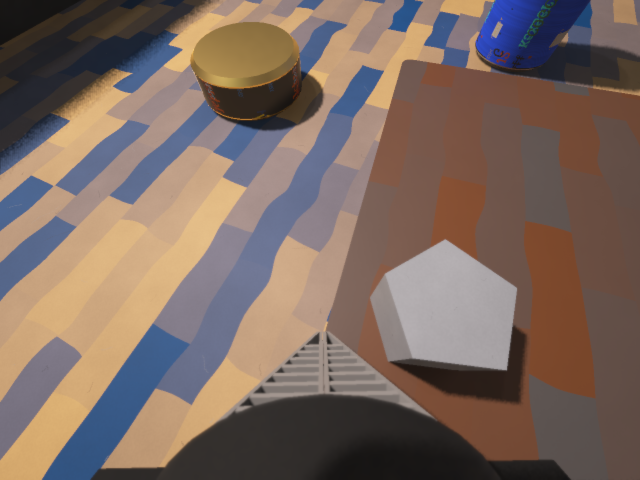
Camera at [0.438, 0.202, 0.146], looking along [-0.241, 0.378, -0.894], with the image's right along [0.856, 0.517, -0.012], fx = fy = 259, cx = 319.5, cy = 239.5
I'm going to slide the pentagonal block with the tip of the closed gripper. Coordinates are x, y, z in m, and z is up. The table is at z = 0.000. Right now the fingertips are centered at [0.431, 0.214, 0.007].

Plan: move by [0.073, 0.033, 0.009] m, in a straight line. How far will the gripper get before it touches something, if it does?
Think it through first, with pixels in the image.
Path of the gripper's tip: [322, 337] to [498, 358]
Height above the table: 0.007 m to 0.016 m
After 0.021 m, a finger hits the pentagonal block at [406, 358].
Answer: About 0.021 m

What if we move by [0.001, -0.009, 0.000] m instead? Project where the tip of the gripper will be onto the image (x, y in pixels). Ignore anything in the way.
[314, 355]
